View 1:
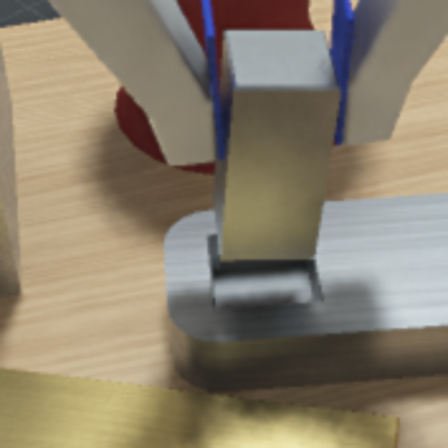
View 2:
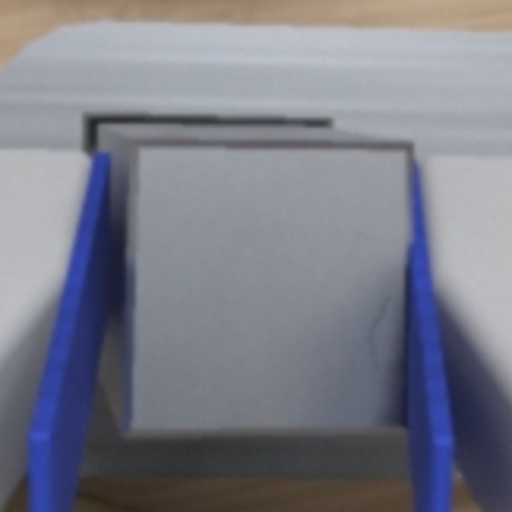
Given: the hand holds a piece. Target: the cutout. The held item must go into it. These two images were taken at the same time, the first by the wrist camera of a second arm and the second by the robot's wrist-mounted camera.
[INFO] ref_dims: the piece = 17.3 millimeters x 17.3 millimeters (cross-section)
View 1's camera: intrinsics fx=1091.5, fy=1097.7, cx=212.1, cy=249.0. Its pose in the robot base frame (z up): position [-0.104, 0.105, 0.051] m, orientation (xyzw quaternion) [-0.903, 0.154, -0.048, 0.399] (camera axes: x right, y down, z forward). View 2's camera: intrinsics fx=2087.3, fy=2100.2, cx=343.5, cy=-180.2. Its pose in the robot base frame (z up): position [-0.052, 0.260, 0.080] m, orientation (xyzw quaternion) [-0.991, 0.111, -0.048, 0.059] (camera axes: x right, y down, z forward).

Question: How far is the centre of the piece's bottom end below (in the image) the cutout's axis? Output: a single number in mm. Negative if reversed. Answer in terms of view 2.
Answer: -0.9
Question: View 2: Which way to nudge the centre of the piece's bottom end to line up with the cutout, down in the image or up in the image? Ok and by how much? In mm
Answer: down, 0.9 mm
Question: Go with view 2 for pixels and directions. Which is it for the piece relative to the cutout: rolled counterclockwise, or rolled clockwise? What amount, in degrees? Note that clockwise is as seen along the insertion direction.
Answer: 0°
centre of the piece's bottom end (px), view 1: x=262, y=229
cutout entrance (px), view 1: x=263, y=266
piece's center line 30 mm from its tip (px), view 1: x=276, y=96
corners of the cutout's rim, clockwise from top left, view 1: x=208, y=236, x=307, y=228, x=321, y=299, x=215, y=307
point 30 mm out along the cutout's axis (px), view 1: x=262, y=140
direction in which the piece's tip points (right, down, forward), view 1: [-0.05, 0.73, 0.68]
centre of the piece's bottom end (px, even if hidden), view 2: x=206, y=238
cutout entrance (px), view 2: x=204, y=242
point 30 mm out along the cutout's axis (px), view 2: x=211, y=274
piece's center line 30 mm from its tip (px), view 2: x=255, y=275
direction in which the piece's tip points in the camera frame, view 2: [-0.17, 0.12, 0.98]
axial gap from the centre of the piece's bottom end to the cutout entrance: 8.6 mm
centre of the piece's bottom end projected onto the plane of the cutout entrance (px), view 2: x=204, y=231
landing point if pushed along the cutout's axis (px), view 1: x=262, y=263
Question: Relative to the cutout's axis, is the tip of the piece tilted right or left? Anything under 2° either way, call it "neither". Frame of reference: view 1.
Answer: left
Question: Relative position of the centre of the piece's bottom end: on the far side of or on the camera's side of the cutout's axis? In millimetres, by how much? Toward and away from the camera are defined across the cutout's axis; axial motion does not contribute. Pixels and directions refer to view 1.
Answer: far side, 0.9 mm
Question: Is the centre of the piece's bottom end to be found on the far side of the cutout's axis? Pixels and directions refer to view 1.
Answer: yes
